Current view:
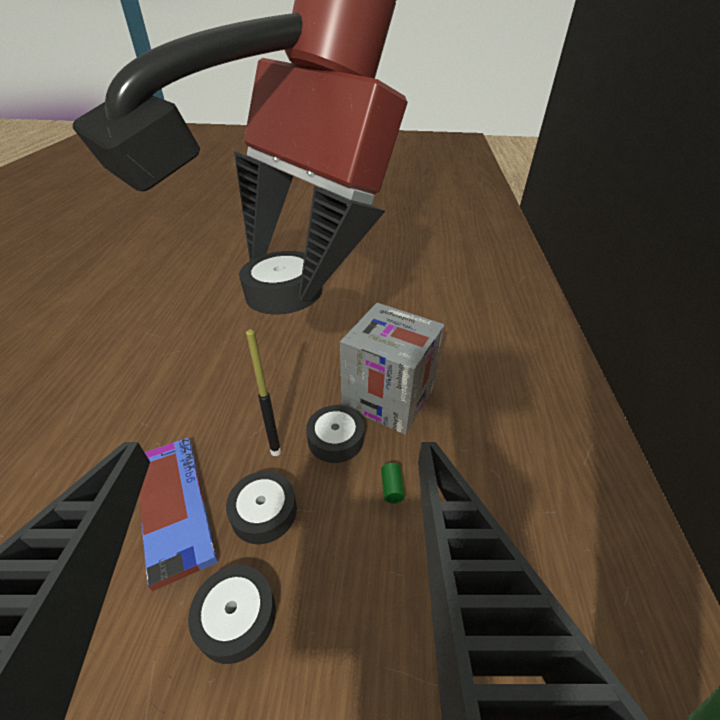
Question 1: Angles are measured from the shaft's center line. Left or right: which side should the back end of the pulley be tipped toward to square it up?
Right
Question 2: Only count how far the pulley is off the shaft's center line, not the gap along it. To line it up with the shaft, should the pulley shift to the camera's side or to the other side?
the camera's side
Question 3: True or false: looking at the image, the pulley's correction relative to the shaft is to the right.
False
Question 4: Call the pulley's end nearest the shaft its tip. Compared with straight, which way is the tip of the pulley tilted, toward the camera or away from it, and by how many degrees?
Toward the camera, 3°
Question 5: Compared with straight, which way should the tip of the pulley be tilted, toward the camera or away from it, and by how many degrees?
Away from the camera, 3°
